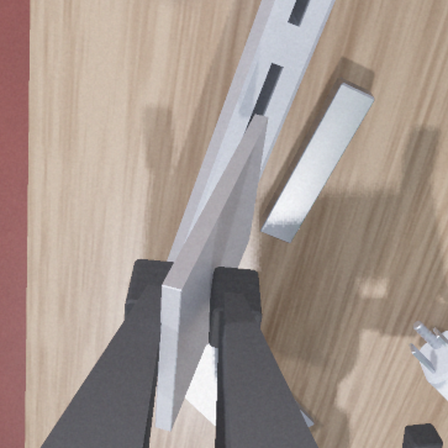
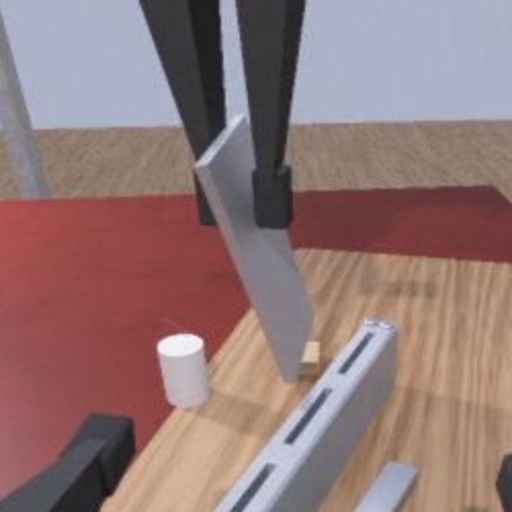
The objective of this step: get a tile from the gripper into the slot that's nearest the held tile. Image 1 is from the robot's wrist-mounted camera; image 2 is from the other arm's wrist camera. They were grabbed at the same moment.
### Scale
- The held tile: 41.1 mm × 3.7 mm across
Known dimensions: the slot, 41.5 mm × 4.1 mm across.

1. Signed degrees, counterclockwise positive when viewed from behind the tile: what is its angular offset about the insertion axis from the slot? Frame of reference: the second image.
+13.0

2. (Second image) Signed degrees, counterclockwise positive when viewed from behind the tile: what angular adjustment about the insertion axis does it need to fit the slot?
-13.0

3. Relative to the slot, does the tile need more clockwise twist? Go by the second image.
Yes.

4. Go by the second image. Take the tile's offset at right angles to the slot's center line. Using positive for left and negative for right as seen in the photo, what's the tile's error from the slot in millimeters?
+2.1 mm

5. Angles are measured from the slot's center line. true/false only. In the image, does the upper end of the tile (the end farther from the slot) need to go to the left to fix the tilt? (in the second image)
false

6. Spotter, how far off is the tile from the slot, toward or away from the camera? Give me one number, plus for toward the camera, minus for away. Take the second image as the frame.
+4.7 mm

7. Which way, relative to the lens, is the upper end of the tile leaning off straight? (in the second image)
Toward the lens

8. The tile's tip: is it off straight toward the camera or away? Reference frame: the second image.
Away, by 3.8°.

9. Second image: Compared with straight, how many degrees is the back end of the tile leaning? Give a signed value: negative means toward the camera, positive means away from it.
-3.8°
